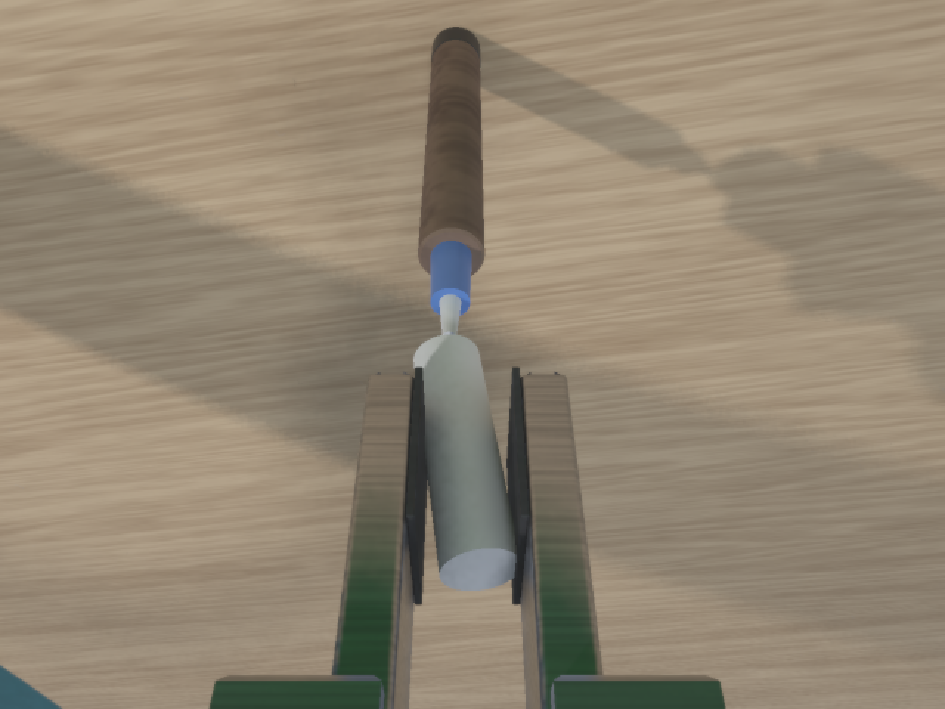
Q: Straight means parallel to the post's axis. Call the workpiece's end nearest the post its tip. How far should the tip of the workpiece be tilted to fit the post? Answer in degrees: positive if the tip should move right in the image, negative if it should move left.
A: +8°
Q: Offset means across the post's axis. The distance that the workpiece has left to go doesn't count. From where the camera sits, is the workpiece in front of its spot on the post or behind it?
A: in front
